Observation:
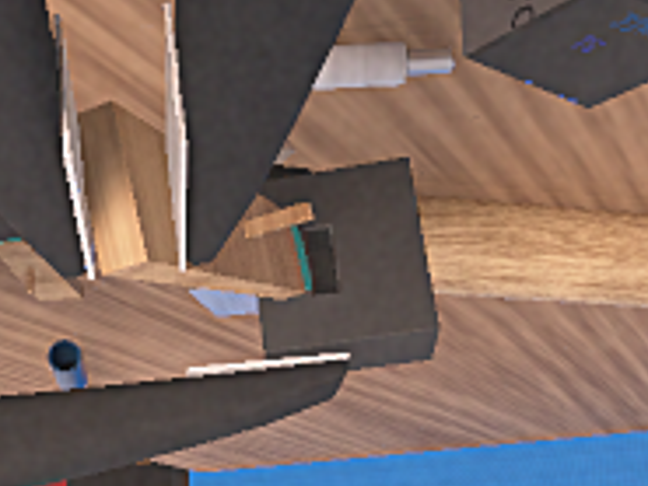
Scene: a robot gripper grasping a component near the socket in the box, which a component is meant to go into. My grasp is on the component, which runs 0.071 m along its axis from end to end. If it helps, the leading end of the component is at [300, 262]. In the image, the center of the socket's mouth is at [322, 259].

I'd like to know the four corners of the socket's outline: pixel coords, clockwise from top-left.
[305, 230], [329, 226], [338, 289], [315, 293]

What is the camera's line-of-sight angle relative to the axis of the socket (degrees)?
23°

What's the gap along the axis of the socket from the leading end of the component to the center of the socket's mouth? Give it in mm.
7 mm

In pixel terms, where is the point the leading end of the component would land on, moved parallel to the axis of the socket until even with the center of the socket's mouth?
[301, 277]

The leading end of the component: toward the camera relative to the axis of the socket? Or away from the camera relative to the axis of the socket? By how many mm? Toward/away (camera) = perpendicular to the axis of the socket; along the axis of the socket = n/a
toward, 3 mm

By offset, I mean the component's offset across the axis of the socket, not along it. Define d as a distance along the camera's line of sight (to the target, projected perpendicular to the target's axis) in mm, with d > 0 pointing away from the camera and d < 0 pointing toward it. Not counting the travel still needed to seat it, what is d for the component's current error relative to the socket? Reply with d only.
-3

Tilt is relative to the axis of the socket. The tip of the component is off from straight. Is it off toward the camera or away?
away

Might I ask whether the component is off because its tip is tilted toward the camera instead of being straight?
No

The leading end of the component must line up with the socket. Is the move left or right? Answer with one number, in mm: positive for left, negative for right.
-4

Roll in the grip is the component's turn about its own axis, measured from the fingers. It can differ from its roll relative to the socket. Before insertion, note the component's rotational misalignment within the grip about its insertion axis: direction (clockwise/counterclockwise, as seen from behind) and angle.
Counterclockwise, 7°
